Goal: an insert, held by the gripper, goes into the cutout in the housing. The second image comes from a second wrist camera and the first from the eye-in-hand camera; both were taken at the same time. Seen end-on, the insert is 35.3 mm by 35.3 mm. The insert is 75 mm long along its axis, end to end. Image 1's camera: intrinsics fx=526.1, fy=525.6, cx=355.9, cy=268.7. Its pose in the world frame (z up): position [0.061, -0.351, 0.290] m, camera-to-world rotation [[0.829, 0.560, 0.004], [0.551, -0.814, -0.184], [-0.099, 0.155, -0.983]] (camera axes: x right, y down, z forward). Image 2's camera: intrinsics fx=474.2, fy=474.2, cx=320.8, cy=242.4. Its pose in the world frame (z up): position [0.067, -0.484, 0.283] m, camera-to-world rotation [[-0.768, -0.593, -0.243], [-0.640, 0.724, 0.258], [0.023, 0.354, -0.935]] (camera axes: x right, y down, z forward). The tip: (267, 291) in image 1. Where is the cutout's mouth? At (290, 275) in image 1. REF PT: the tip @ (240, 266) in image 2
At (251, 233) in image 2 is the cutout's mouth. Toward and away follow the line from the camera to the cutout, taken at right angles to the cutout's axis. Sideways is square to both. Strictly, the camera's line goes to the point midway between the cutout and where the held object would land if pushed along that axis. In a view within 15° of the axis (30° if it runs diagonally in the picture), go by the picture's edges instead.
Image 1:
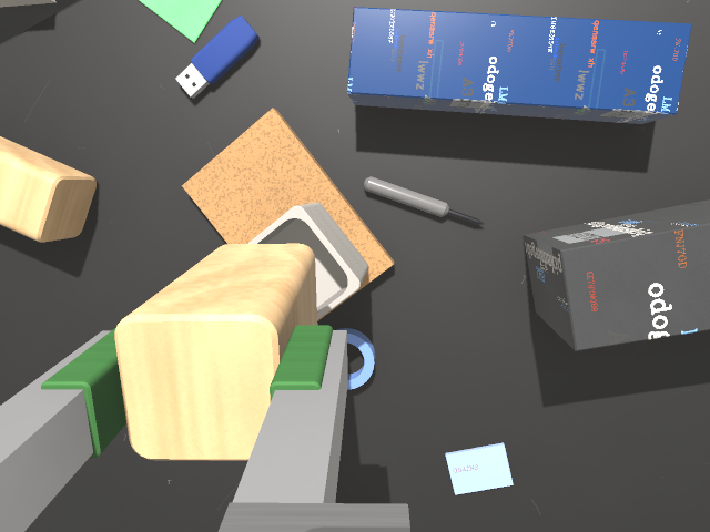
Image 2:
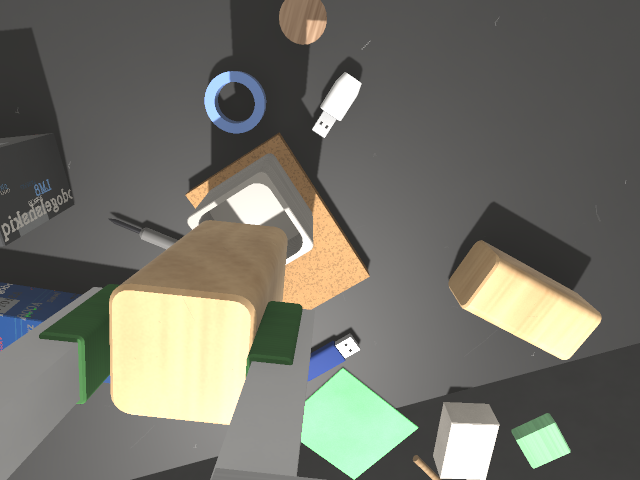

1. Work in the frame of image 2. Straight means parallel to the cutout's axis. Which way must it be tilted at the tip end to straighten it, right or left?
left
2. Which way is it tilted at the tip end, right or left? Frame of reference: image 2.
right
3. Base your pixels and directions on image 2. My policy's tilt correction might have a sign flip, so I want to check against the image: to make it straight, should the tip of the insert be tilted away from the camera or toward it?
The tip should be tilted toward the camera.
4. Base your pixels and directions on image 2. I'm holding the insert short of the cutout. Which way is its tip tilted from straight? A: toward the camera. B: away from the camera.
B
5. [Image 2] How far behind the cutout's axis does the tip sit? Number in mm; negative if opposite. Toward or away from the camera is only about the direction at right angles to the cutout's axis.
0
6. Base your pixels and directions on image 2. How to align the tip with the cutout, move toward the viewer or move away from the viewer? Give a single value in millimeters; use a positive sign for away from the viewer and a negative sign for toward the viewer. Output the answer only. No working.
0
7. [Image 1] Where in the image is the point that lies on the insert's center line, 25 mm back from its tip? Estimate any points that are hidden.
(251, 315)
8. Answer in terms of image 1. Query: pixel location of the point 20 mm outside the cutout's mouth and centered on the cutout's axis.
(279, 284)
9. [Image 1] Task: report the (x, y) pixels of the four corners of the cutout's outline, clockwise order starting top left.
(227, 267), (297, 211), (354, 284), (284, 338)
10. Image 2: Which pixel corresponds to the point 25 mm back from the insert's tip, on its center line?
(226, 288)
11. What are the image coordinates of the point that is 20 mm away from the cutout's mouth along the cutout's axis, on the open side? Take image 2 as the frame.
(245, 249)
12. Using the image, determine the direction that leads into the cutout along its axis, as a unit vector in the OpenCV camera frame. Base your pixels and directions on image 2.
[-0.02, -0.35, 0.94]
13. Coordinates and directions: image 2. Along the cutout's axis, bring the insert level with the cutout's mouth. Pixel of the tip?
(251, 234)
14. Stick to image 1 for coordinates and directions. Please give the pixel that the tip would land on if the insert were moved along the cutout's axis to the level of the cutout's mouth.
(290, 274)
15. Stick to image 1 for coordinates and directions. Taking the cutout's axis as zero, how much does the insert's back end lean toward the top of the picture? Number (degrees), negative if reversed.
-6
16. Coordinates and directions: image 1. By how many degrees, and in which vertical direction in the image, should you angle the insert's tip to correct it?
6° down
